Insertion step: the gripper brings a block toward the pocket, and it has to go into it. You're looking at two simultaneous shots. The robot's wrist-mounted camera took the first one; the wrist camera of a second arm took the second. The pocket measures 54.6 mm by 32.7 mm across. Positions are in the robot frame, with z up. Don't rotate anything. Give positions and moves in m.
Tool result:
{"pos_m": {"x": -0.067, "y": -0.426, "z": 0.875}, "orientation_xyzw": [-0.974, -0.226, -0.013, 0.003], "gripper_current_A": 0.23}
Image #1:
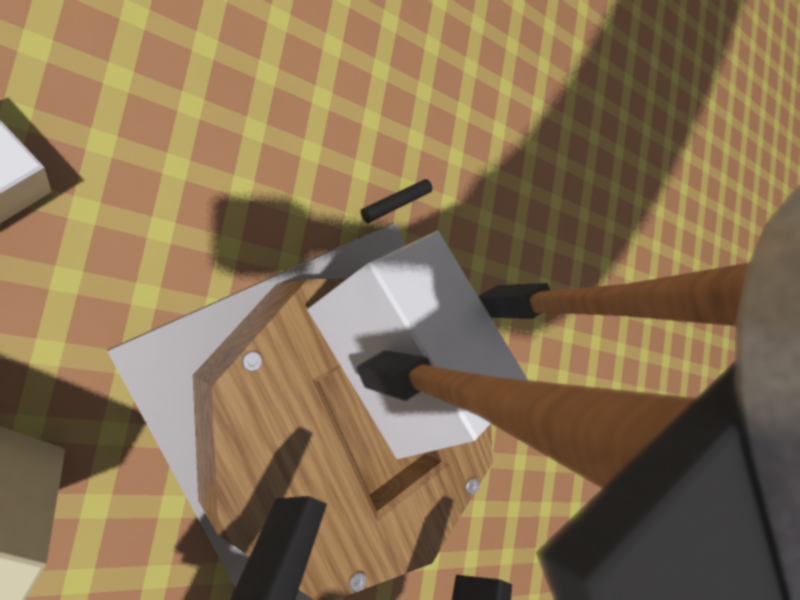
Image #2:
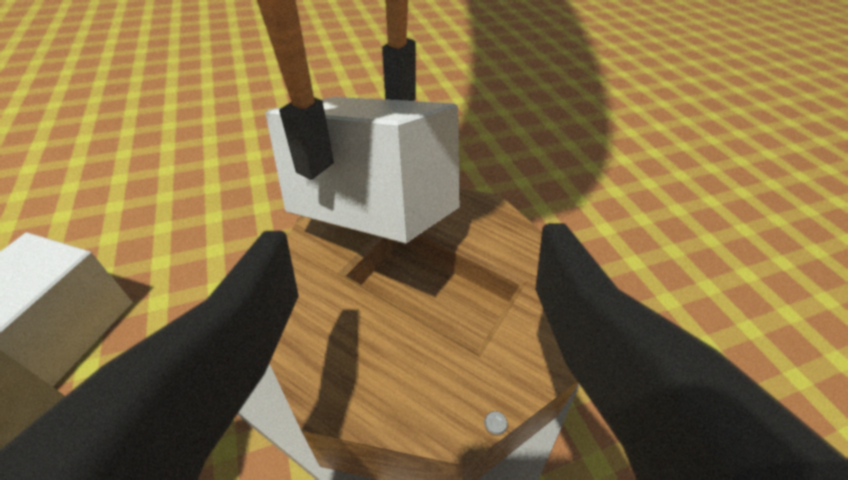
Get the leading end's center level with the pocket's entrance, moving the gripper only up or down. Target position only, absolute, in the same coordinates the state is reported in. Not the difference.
{"x": -0.067, "y": -0.426, "z": 0.858}
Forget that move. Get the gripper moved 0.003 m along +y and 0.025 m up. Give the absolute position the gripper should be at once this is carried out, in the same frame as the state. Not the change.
{"x": -0.067, "y": -0.423, "z": 0.900}
